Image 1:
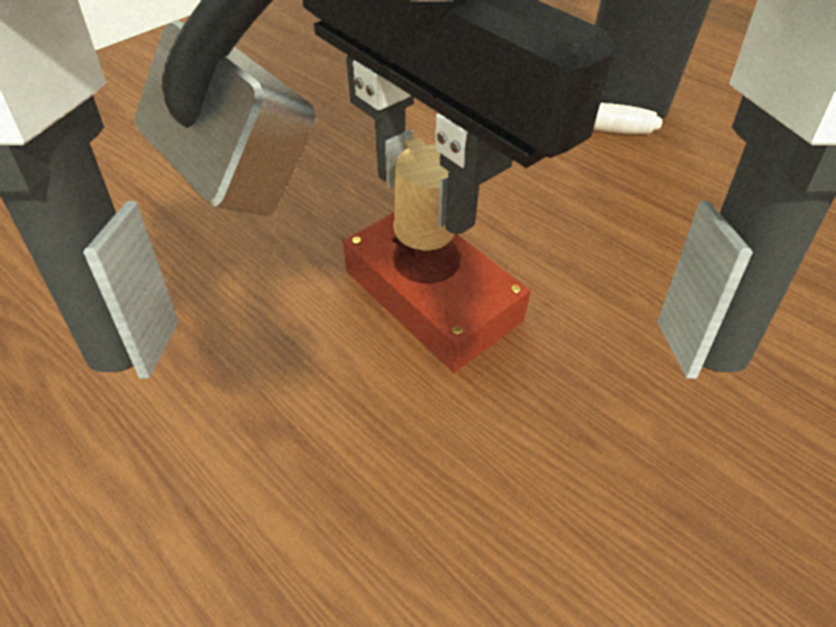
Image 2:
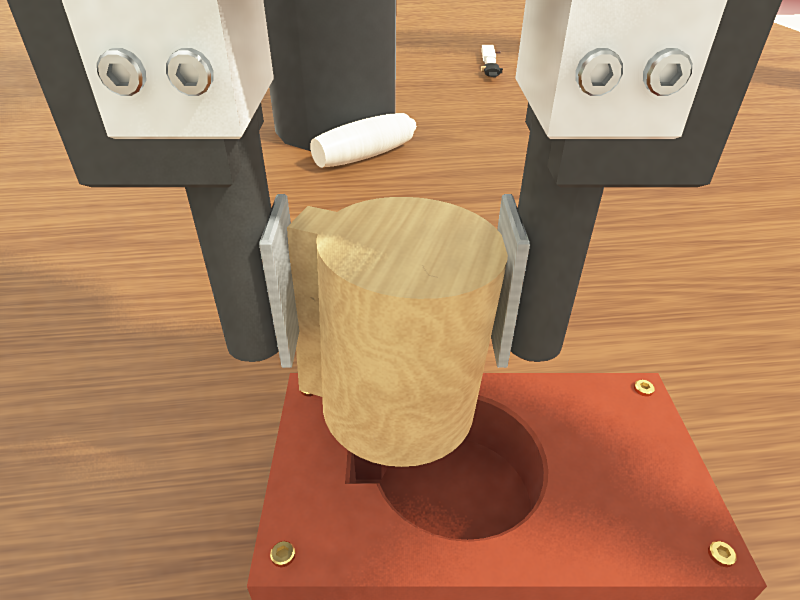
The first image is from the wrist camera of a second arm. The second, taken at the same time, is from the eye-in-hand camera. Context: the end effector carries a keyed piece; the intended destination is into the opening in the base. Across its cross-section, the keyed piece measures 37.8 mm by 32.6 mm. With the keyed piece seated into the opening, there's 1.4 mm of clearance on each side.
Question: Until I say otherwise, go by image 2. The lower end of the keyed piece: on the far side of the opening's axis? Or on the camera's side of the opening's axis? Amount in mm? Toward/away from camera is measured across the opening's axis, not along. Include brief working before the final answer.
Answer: Image 2: bottom at x=398, y=402, opening at x=459, y=457
Image 1: bottom at x=424, y=227, opening at x=427, y=257
Let g be the gap along the axis, d the offset away from image 2's camera, and s the offset to the right in image 2
s ≈ -13.6 mm
In image 2 it looks 9.2 mm out along the axis: 0.59 g + 0.81 d + 0.08 s = 9.2
In image 1 it looks -1.8 mm across the axis (right is positive): 0.8 d + 0.6 s = -1.8
Solving: g = 6.5 mm, d = 8.0 mm
=> Far side, 8.0 mm

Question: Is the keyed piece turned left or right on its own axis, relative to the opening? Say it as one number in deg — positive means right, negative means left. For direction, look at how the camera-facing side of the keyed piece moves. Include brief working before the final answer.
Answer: Across its bottom, its midline runs from x=318, y=380 to x=484, y=427
Matched to the opening, that would run from x=310, y=399 to x=484, y=406
So it's rolled about 18° left
=> -18

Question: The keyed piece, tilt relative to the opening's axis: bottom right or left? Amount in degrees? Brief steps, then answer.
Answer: Bottom at x=398, y=402
30 mm back along its center line: x=408, y=292
If it were straight, that would be at x=399, y=293
The difference has a component of 8.6 px right
At about 5.46 px/mm, that's 8.6 / 5.46 = 1.6 mm
Its top leans asin(1.6 / 30) = 3° that way, so its bottom points left
=> Left, 3°

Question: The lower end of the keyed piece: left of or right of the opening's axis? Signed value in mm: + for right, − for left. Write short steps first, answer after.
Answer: Bottom at x=398, y=402, opening at x=459, y=457
Gap along the axis ≈ 6.7 mm
Pushed straight in, it lands at x=398, y=422
Its miss has a component of 62.8 px left
Scale that way ≈ 4.6 px/mm
Offset = 62.8 / 4.6 = 13.7 mm
=> -13.7

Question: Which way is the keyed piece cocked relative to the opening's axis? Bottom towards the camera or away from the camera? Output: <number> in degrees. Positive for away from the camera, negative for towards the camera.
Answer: -1

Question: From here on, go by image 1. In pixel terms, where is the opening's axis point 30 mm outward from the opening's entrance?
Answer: x=428, y=214

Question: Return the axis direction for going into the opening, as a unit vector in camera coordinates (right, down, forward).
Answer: [0.00, 0.63, 0.78]

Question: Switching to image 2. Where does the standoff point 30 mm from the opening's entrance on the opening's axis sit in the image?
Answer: x=471, y=355

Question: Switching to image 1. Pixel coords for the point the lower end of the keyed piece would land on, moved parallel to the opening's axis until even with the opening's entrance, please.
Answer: x=424, y=237
